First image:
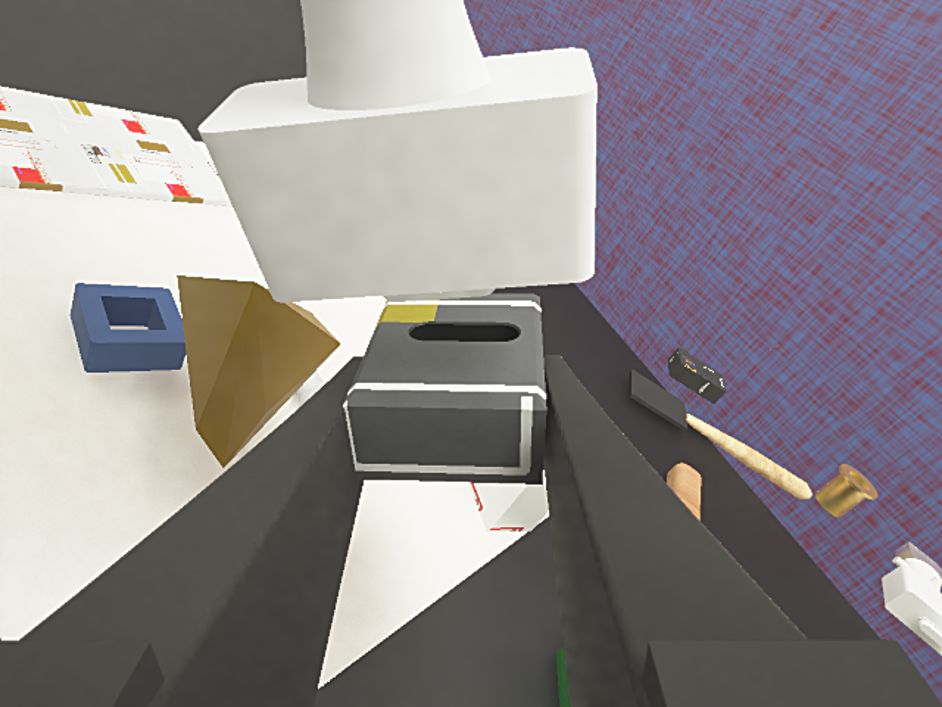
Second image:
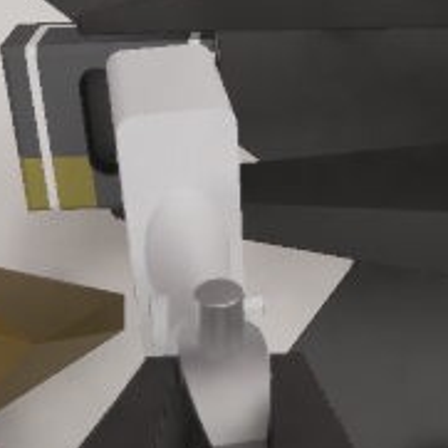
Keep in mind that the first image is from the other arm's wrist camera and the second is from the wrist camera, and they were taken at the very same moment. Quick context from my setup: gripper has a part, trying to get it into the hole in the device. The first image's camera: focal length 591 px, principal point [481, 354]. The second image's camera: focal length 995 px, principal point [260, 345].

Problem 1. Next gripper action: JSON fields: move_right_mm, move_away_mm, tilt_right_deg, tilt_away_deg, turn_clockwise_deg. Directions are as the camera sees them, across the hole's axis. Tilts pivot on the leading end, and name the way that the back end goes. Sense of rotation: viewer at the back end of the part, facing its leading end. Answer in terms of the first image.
{"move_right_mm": 4.0, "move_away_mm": 12.5, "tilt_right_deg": 6, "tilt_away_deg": 9, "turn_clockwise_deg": 0}
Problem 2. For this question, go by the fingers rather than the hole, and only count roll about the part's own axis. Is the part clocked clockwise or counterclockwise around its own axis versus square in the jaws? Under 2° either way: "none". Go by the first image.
none
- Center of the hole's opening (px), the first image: [464, 331]
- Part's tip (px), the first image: [439, 290]
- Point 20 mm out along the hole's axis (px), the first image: [460, 229]
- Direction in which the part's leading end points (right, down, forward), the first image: [0.12, 0.73, 0.67]
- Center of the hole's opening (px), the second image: [102, 124]
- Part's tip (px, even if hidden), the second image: [166, 164]
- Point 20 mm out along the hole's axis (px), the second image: [87, 164]
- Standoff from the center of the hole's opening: 15 mm
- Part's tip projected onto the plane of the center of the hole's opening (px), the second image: [172, 134]
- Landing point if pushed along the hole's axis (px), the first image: [444, 369]
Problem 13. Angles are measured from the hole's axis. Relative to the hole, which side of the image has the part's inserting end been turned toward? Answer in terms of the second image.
Left
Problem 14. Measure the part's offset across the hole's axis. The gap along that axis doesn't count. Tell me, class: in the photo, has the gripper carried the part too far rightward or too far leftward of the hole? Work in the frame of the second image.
It has carried it too far rightward.
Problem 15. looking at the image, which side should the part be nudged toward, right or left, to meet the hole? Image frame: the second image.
left
